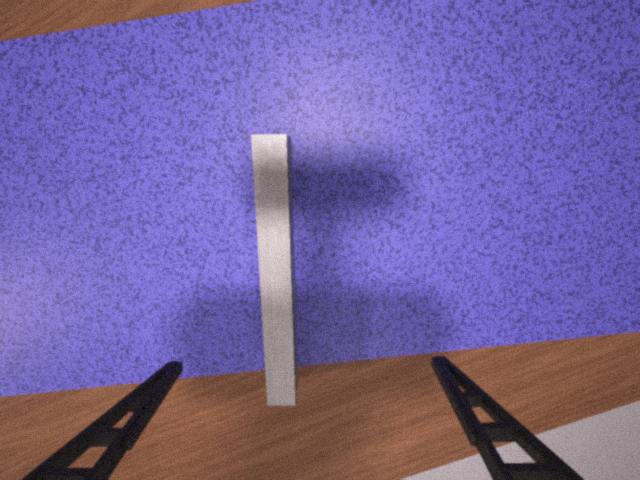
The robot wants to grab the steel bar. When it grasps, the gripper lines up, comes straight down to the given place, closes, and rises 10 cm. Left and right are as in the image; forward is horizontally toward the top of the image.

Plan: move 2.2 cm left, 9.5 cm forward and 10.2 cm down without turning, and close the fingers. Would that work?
No.
